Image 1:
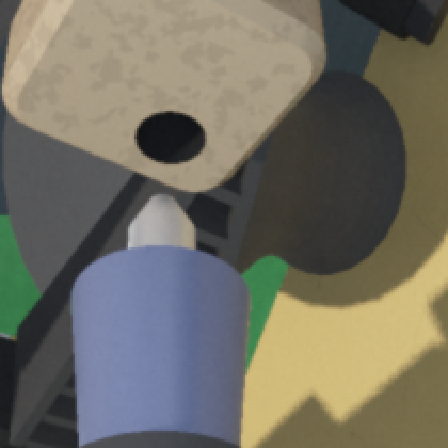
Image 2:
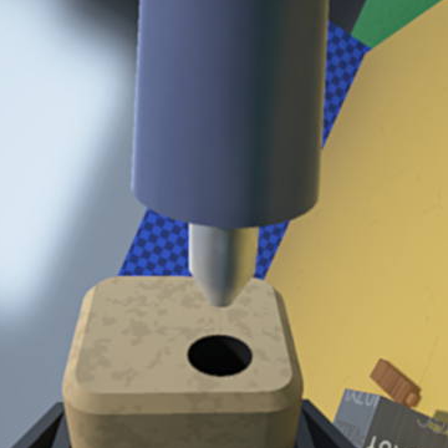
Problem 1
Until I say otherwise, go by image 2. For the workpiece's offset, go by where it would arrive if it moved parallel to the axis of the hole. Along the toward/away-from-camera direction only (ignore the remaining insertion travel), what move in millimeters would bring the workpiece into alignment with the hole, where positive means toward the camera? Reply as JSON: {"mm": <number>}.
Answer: {"mm": -1.3}
